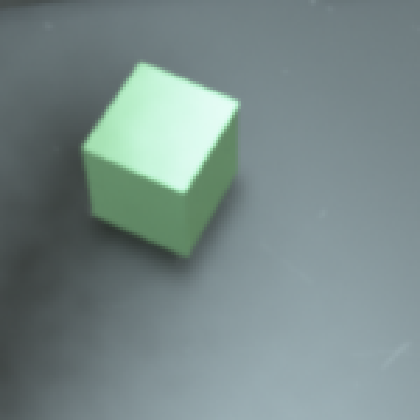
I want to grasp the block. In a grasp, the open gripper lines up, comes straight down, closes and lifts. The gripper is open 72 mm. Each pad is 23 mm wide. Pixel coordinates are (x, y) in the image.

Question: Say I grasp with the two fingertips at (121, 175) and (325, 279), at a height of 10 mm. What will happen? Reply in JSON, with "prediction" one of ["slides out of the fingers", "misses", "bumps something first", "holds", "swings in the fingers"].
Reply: {"prediction": "bumps something first"}
